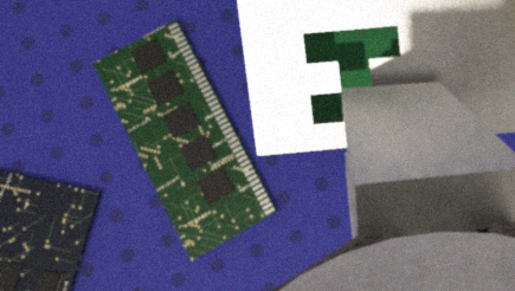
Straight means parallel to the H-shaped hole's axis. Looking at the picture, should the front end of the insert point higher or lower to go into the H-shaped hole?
higher
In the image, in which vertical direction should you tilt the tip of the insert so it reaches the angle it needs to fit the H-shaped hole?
Up
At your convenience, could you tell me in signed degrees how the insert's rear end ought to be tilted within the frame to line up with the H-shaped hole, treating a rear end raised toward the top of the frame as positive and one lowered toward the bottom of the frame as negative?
-3°
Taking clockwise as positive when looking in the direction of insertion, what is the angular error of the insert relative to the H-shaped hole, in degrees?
3°
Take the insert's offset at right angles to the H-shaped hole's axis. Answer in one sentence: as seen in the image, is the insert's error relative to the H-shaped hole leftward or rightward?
Its error is rightward.
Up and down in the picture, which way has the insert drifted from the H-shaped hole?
Down
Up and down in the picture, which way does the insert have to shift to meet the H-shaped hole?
Up
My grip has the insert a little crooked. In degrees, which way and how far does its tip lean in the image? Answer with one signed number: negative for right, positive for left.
9°
